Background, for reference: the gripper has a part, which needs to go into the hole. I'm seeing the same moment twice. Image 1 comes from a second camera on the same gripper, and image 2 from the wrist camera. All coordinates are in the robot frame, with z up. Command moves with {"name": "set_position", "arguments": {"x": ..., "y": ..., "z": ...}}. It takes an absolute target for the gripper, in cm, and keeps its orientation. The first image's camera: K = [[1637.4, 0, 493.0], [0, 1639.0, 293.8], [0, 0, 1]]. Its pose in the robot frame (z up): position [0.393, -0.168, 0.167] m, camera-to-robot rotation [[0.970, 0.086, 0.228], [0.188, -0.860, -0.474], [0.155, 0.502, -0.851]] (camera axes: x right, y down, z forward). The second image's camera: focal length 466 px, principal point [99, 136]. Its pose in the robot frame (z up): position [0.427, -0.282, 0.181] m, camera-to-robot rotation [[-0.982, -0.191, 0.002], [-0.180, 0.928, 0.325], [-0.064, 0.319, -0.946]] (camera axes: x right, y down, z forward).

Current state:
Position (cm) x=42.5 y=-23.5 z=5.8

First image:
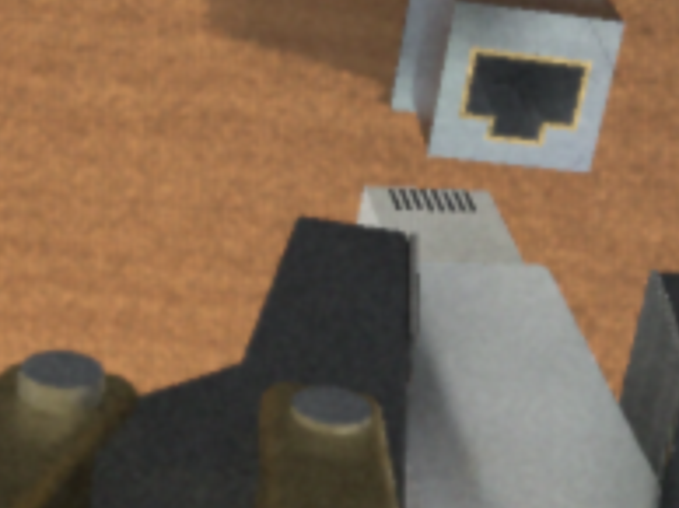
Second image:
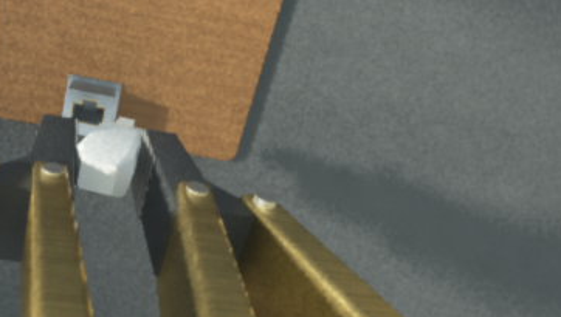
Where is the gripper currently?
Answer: x=42.5 y=-23.5 z=5.8
